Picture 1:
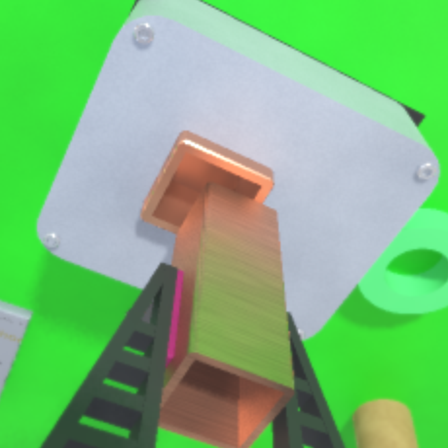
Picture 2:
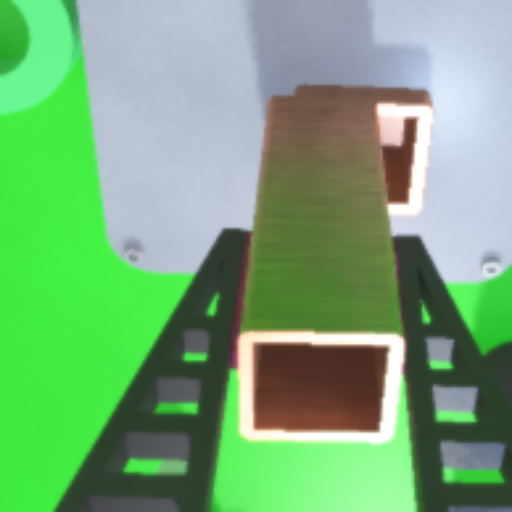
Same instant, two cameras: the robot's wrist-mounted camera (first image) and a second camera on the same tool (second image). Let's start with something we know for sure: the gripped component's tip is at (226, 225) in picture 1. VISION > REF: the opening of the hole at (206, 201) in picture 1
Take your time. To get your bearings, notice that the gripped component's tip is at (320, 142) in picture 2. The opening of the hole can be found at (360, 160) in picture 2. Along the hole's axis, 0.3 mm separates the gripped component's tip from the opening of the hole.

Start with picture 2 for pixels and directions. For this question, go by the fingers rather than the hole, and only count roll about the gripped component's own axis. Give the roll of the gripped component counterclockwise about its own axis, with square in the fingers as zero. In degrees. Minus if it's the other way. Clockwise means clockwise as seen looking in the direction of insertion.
0

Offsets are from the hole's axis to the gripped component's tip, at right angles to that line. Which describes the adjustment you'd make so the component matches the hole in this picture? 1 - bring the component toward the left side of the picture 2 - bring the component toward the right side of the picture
2

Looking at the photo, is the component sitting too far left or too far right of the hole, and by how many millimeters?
Too far left, 7 mm

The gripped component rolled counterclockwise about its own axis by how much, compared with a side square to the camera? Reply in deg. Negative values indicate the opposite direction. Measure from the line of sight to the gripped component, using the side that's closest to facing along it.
-2

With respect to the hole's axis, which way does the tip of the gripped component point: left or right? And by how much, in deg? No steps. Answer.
left, 1°

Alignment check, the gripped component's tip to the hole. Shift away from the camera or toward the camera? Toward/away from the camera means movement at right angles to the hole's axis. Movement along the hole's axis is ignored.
away

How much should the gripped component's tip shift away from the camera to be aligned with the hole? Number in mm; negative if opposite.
4

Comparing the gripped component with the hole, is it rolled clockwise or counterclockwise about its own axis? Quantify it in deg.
0°
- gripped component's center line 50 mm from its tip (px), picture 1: (218, 390)
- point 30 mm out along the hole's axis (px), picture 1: (199, 282)
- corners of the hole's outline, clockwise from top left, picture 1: (186, 152), (262, 186), (224, 245), (151, 215)
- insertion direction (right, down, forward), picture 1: [0.00, -0.48, 0.88]
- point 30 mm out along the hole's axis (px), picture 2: (365, 276)
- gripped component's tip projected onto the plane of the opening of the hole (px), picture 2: (320, 141)
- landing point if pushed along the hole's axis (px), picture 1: (226, 224)
